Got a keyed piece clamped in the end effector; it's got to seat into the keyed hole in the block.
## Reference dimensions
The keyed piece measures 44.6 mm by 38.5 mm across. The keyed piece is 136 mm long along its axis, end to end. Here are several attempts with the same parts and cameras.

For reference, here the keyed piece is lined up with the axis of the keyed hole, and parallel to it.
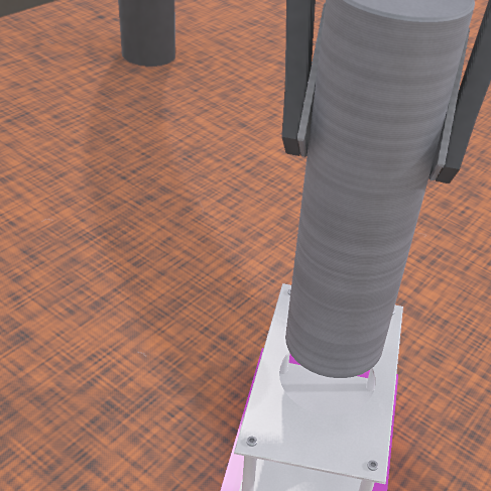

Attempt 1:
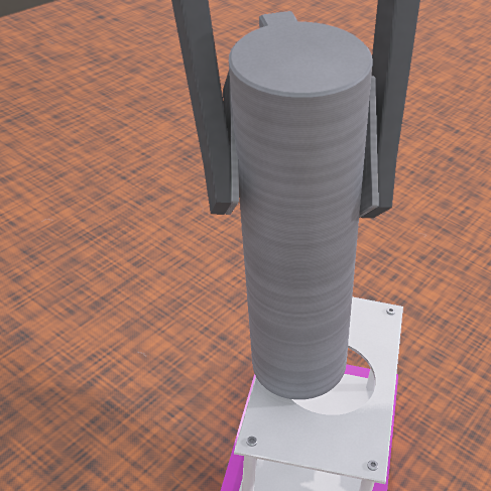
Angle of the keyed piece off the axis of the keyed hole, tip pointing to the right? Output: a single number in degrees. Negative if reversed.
+5

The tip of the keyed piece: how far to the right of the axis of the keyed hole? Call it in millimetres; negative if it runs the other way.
-12.4
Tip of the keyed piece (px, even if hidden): (299, 361)
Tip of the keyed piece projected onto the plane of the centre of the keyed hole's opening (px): (298, 367)
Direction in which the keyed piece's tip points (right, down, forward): [-0.02, 0.67, 0.75]

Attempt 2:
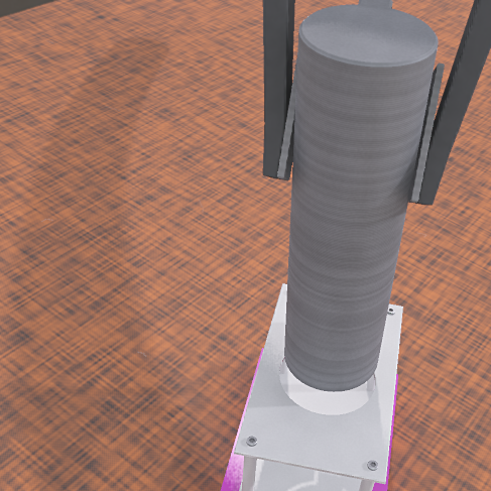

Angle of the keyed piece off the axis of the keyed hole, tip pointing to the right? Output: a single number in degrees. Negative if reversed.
+3
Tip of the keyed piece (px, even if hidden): (331, 355)
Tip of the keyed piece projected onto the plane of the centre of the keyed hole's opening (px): (329, 367)
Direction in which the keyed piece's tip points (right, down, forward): [-0.06, 0.71, 0.70]

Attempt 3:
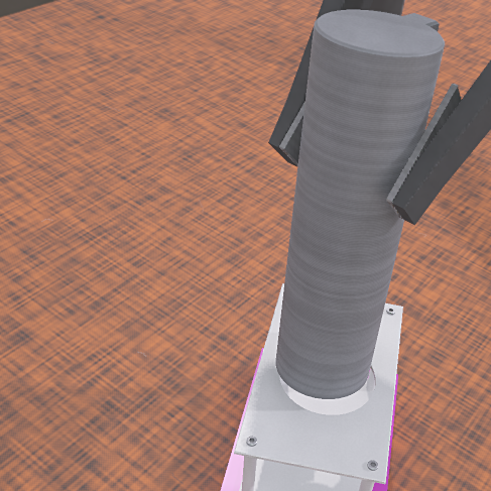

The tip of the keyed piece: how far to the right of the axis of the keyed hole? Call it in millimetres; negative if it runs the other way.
-2.9
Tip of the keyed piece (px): (322, 366)
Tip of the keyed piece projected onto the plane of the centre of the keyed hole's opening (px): (321, 372)
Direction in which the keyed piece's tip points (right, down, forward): [-0.12, 0.78, 0.62]

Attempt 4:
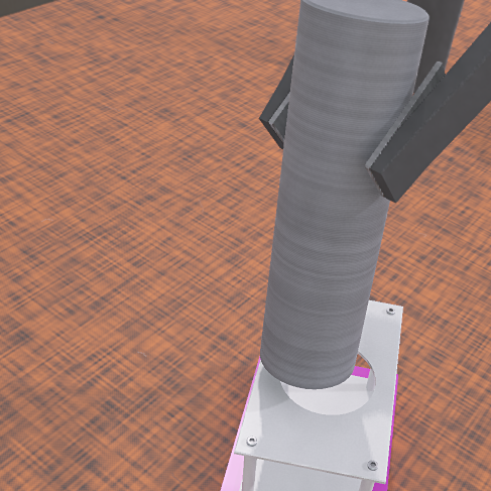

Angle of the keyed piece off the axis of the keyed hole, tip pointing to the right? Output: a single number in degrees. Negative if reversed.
0

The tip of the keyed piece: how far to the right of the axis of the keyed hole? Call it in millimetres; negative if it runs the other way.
-9.3
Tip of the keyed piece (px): (307, 358)
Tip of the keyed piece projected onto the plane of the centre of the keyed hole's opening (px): (305, 372)
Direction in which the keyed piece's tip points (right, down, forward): [-0.14, 0.82, 0.55]

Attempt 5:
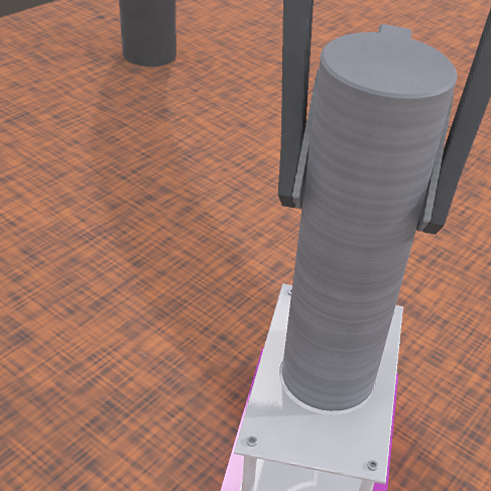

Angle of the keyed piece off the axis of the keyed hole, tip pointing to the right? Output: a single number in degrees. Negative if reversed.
0

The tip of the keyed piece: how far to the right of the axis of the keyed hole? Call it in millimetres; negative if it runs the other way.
+0.3
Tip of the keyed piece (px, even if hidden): (328, 374)
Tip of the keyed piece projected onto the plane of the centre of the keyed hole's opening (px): (328, 375)
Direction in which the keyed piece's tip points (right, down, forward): [-0.11, 0.71, 0.69]

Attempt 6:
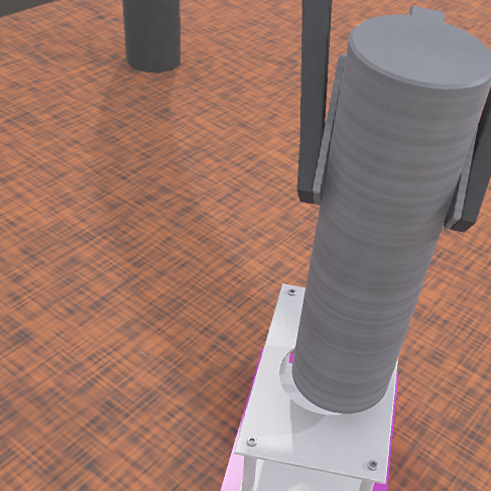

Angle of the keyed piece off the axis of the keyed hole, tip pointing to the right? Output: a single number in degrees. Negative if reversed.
-2

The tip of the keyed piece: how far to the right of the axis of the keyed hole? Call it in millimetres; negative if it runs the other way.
+4.8
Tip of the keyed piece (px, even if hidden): (340, 374)
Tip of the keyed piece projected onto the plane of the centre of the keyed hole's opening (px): (336, 392)
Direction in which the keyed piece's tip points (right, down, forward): [-0.13, 0.69, 0.71]

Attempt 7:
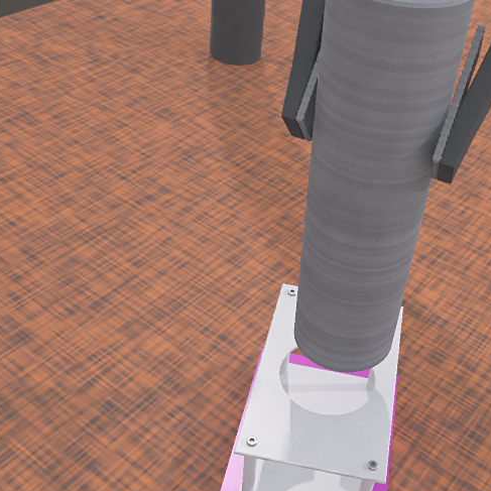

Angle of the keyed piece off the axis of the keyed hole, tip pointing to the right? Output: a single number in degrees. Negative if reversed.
+1

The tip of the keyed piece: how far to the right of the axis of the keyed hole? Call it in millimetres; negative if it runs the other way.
+2.9
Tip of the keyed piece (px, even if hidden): (343, 335)
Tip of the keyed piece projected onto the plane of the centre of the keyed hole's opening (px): (334, 375)
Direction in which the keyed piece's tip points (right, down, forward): [-0.09, 0.71, 0.70]
